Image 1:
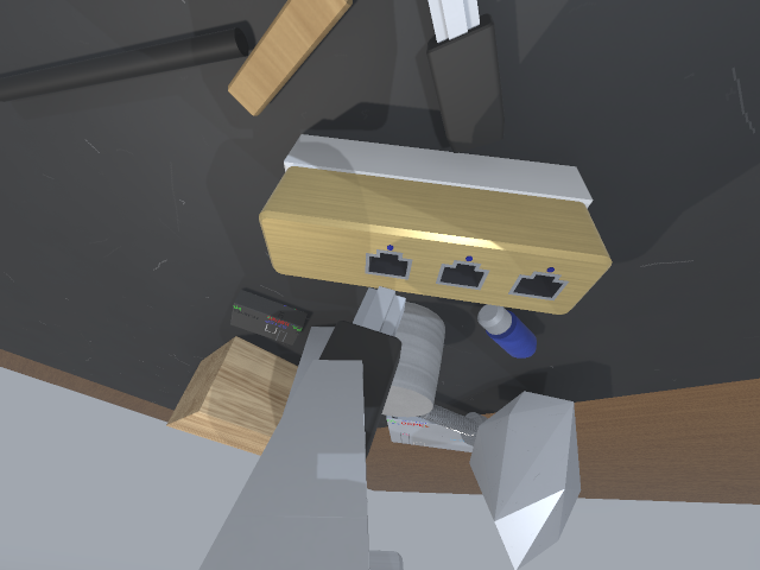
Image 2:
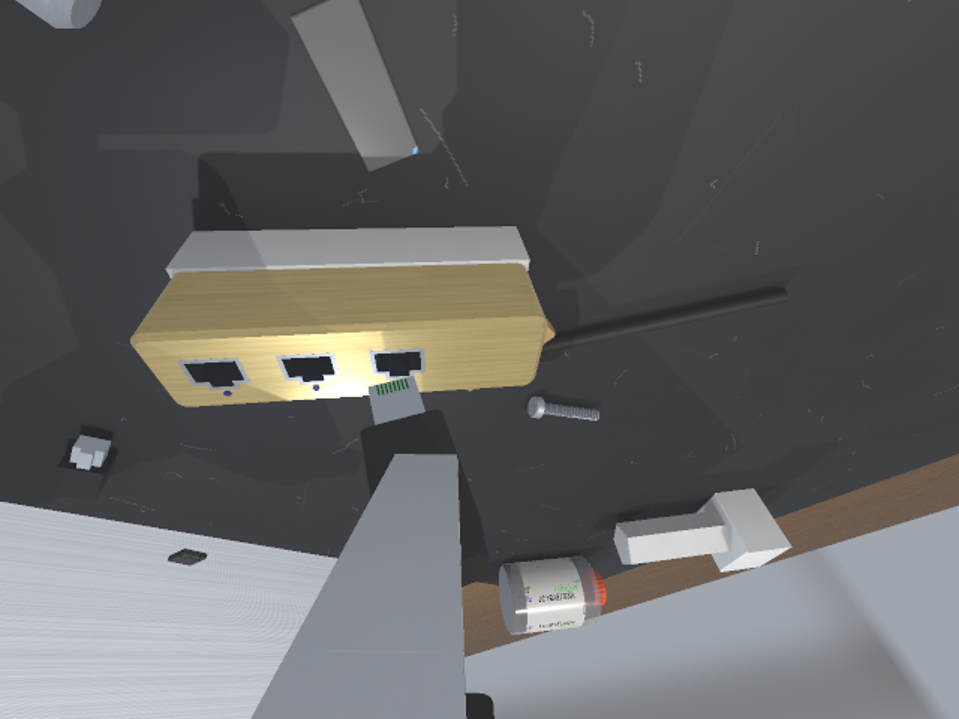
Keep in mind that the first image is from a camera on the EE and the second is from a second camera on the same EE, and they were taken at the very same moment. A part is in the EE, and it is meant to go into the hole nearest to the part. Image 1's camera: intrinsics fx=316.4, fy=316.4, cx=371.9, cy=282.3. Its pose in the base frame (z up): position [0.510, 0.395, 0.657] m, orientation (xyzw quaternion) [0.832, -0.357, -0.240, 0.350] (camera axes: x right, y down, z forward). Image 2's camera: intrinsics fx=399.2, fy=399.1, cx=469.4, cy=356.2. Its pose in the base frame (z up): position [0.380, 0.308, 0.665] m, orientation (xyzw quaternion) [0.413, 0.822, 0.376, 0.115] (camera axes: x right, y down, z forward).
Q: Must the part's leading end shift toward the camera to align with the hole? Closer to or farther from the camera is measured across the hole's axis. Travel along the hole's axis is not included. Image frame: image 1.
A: Yes
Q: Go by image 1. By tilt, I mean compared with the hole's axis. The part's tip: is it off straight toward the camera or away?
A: Toward, by 4°.
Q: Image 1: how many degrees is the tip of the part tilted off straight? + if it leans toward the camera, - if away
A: +4°
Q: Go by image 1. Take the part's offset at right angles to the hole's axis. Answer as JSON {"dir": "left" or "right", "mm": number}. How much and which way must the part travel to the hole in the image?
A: {"dir": "left", "mm": 1.3}
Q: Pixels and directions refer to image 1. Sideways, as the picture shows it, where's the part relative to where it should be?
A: Too far right
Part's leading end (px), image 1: [387, 298]
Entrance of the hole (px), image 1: [387, 266]
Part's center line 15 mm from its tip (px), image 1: [369, 340]
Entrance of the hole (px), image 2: [398, 362]
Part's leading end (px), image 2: [392, 389]
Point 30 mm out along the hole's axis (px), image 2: [398, 458]
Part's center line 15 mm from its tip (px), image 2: [404, 435]
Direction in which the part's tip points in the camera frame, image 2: [-0.32, -0.65, 0.69]
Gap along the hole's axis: 0.0114 m
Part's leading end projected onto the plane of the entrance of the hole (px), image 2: [393, 357]
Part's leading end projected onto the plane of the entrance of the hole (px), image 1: [391, 271]
